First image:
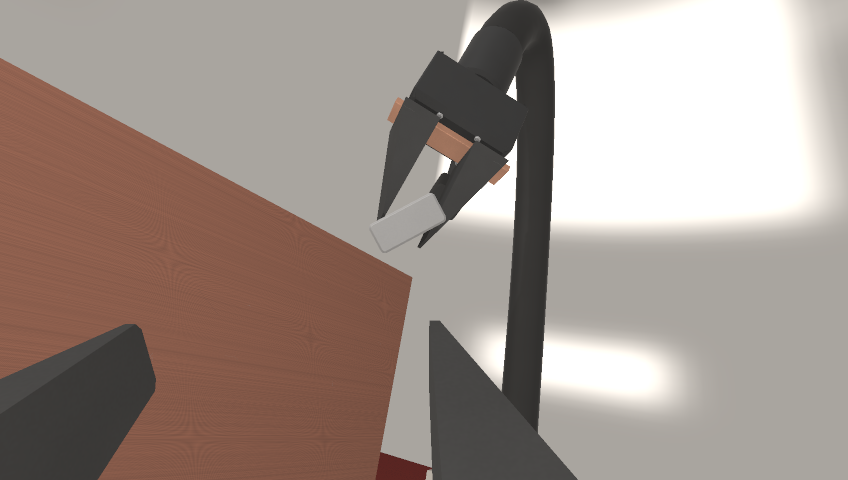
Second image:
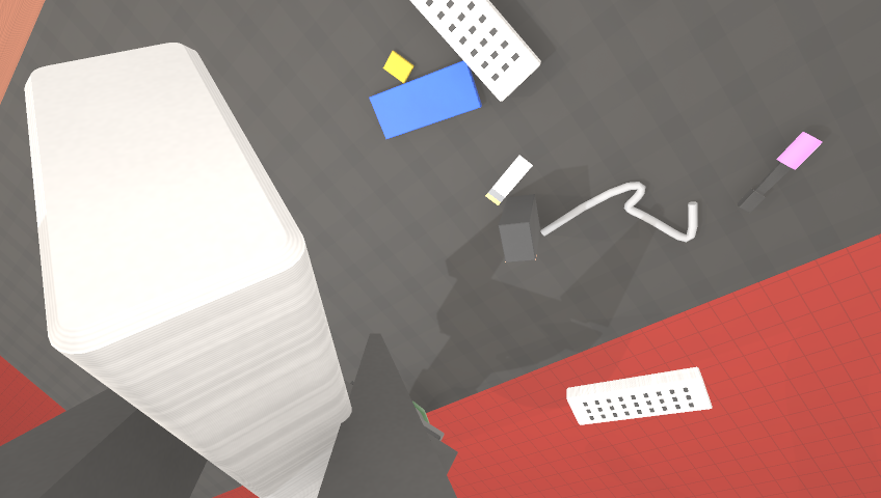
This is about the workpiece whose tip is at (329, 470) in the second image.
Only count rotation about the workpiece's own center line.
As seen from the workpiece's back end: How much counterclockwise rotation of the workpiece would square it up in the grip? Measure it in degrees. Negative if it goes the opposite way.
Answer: -32
